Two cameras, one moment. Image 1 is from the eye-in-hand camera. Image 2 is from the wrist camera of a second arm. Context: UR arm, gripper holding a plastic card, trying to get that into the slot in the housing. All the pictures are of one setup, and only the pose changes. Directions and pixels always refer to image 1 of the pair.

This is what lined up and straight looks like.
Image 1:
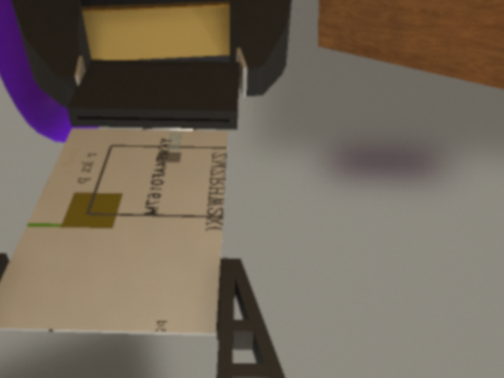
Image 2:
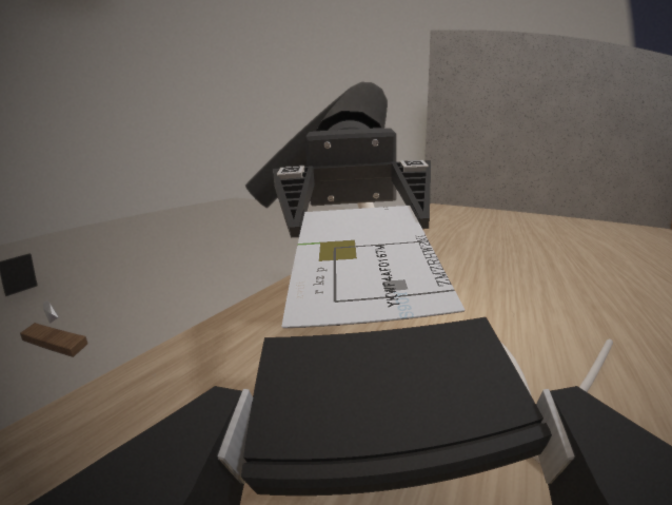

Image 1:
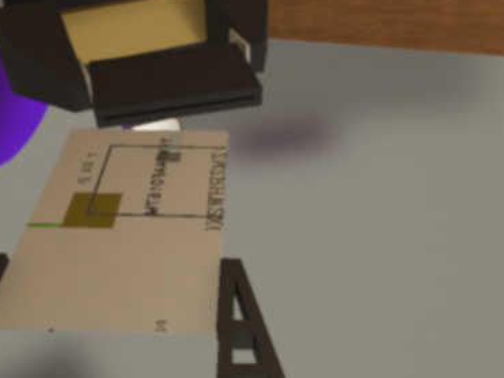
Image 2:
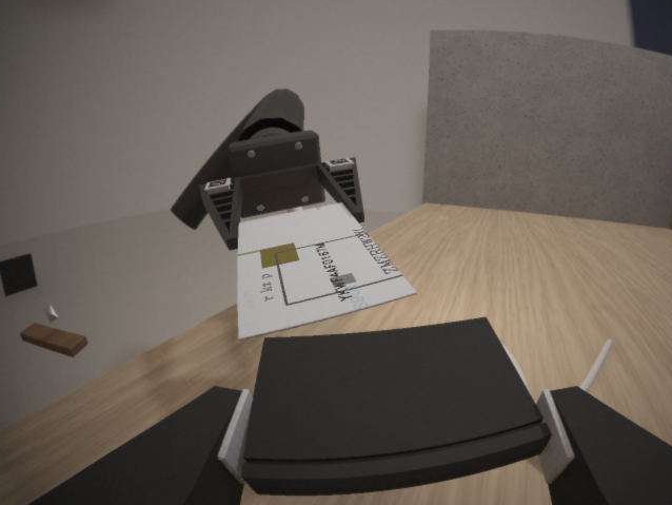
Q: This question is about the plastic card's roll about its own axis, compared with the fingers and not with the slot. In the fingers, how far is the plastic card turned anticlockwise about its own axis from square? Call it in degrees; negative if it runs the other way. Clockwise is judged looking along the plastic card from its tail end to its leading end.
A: 0
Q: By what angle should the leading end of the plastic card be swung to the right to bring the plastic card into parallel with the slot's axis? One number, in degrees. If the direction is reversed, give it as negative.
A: -14
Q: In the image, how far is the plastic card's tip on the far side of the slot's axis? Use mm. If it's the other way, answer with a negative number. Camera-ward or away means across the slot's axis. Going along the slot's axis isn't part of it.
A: 0.7
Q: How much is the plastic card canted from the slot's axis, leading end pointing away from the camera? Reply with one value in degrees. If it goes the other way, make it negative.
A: 3
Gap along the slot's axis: 8.5 mm
